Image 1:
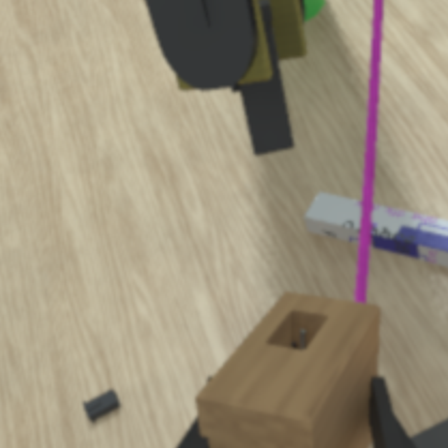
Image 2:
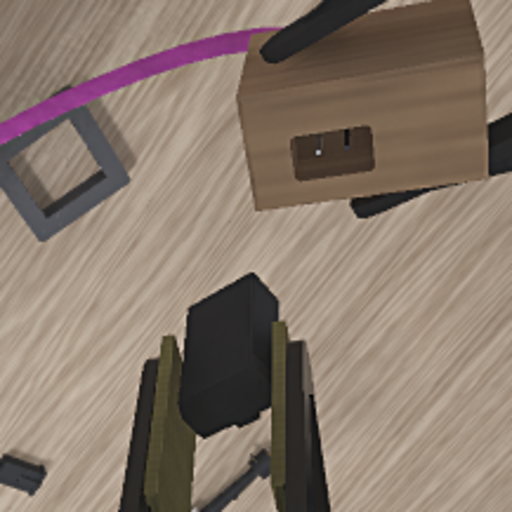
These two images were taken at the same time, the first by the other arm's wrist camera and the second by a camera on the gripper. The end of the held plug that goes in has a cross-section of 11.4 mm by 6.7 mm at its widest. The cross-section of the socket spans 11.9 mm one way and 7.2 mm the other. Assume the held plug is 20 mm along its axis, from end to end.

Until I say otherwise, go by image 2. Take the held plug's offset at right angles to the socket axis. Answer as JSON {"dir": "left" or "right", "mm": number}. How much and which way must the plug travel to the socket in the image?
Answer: {"dir": "right", "mm": 12}
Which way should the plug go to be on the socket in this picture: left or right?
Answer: right
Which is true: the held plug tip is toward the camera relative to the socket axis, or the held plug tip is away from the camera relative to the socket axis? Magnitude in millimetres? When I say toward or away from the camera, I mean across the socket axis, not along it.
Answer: Away, 12 mm
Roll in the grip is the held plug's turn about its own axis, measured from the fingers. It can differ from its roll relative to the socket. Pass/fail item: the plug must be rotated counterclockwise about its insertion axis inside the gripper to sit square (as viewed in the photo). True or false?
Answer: False
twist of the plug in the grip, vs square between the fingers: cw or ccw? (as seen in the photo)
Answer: ccw
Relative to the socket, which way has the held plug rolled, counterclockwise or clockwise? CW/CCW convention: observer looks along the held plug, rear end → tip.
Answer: Counterclockwise
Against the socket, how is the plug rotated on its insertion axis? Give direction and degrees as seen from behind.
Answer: Anticlockwise 25.5°
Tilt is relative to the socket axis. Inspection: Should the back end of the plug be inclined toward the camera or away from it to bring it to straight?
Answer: The back end should be inclined 7.6° toward the camera.
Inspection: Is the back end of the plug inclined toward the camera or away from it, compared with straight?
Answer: The back end is inclined 7.6° away from the camera.
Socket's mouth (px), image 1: (297, 329)
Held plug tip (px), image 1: (273, 143)
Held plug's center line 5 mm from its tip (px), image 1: (266, 112)
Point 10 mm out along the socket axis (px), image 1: (295, 275)
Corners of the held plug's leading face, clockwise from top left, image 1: (253, 139), (291, 131), (295, 148), (253, 157)
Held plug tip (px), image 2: (232, 304)
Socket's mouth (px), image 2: (332, 154)
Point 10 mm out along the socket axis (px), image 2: (331, 182)
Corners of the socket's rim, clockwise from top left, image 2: (288, 137), (371, 124), (375, 170), (295, 182)
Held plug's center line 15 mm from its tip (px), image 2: (229, 377)
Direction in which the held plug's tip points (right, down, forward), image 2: [0.12, -0.72, 0.69]
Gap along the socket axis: 26 mm
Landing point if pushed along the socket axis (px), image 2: (248, 220)
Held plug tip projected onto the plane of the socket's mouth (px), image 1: (282, 285)
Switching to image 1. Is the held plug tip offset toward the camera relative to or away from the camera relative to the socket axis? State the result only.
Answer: Away
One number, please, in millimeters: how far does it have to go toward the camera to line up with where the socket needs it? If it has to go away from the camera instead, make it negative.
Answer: +16 mm
